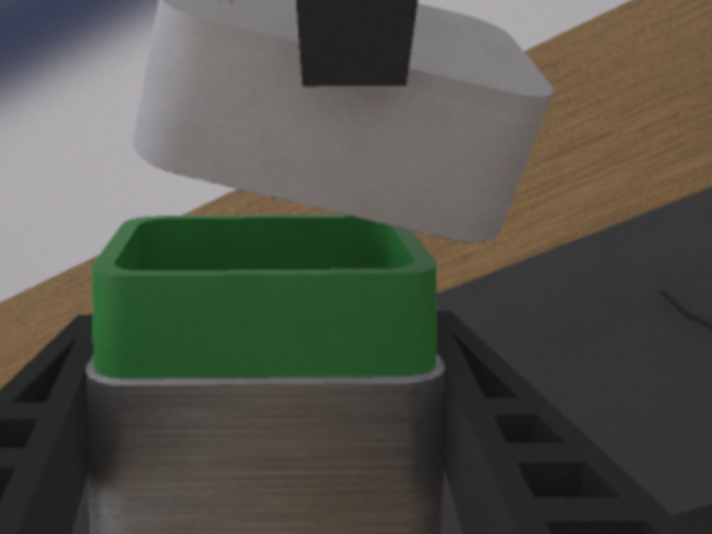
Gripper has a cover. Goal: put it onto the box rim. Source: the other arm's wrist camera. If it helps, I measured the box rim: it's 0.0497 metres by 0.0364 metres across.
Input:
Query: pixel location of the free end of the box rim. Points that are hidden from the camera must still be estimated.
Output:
x=263, y=240
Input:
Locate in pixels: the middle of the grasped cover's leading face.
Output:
x=316, y=147
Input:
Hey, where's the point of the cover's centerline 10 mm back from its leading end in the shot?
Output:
x=332, y=90
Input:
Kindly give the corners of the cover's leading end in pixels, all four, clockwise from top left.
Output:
x=173, y=68, x=461, y=137, x=510, y=255, x=120, y=162
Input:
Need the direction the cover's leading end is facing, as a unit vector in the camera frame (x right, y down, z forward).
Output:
[-0.22, 0.91, 0.34]
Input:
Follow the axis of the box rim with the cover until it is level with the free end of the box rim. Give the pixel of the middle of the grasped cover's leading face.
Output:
x=317, y=237
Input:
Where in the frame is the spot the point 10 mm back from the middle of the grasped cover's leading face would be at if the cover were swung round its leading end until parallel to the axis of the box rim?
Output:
x=316, y=85
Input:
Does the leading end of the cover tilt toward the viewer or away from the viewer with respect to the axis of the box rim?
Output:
away
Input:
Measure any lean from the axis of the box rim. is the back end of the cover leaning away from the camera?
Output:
no
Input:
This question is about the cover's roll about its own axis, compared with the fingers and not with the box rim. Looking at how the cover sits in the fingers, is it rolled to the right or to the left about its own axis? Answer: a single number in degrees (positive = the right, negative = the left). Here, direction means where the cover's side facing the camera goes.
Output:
0
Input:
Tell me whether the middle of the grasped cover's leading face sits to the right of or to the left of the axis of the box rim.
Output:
right
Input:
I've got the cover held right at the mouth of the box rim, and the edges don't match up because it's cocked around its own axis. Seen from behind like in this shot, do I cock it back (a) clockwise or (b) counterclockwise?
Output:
b
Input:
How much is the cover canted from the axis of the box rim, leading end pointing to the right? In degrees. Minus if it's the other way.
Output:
-14
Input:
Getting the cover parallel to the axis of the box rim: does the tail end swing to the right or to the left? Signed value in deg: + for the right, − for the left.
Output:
-14
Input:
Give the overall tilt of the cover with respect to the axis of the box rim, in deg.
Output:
21
